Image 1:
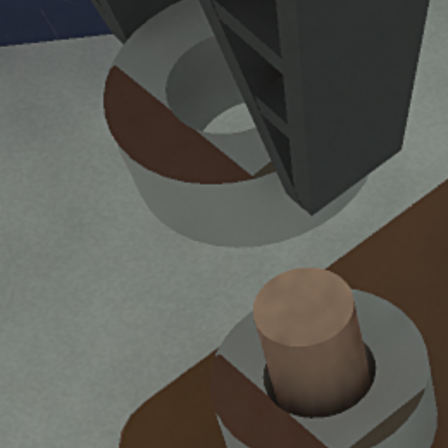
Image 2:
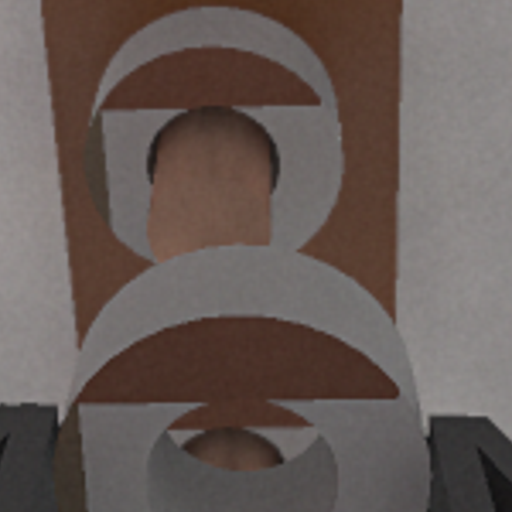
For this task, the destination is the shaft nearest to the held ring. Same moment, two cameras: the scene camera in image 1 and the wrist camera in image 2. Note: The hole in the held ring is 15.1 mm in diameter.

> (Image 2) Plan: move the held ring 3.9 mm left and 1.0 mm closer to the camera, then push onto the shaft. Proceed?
No. Swing the held ring's back end 5.4° farther from the camera, pivoting on its leading end. Then make that move, and guide it straight on.
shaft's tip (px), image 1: x=303, y=306
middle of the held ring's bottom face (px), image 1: x=257, y=148
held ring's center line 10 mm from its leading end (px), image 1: x=236, y=94
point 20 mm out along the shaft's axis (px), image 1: x=278, y=205
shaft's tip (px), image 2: x=209, y=231
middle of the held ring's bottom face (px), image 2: x=243, y=397
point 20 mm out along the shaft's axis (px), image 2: x=201, y=344
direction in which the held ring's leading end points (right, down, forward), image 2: [0.02, -0.36, 0.93]
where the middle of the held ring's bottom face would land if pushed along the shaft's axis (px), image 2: x=246, y=241
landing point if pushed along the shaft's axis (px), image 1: x=292, y=284
